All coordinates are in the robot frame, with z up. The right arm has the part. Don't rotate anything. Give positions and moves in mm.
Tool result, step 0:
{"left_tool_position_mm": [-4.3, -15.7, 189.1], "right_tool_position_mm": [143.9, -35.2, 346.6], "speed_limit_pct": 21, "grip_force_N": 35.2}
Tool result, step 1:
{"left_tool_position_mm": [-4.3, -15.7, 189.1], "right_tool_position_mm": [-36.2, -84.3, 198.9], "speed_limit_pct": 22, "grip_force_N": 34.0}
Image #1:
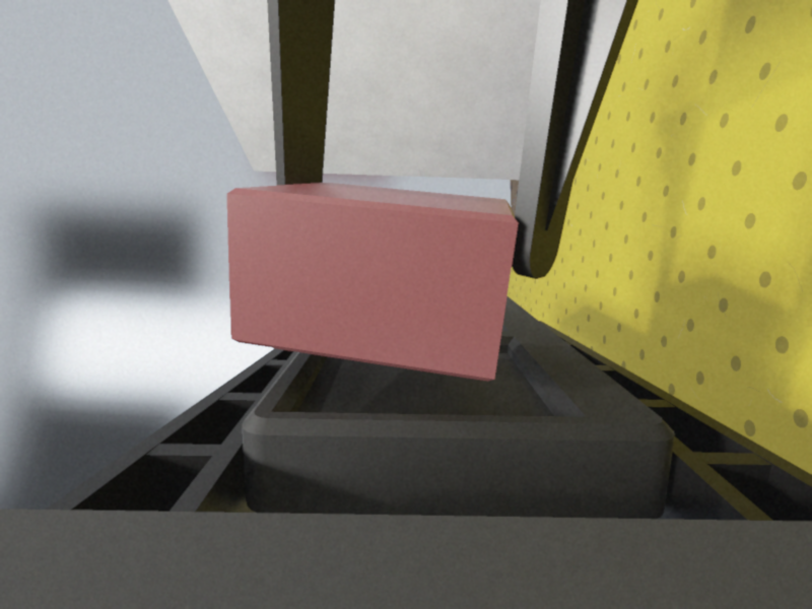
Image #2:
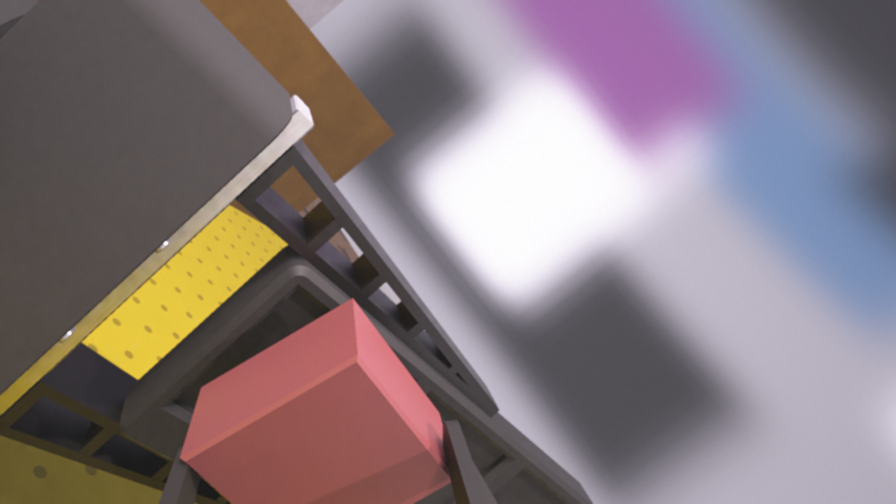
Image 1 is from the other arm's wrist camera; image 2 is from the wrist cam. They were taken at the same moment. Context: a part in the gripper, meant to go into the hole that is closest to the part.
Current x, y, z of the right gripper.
[-36.2, -84.3, 198.9]
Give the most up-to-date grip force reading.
34.0 N
